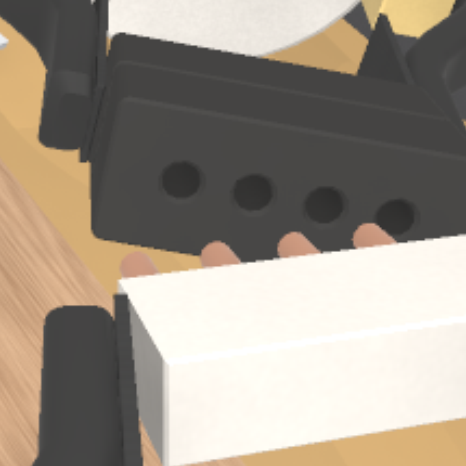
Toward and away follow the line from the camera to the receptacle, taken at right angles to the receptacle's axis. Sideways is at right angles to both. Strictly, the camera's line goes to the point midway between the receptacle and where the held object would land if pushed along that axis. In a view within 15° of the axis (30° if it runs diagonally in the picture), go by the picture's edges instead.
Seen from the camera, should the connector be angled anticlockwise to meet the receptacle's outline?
No

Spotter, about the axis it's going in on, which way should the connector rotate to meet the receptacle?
Clockwise

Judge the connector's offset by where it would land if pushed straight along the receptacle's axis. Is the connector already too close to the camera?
Yes

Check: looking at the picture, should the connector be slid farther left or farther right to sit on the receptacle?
Farther right

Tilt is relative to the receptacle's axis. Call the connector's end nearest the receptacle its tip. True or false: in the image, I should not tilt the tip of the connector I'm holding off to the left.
True
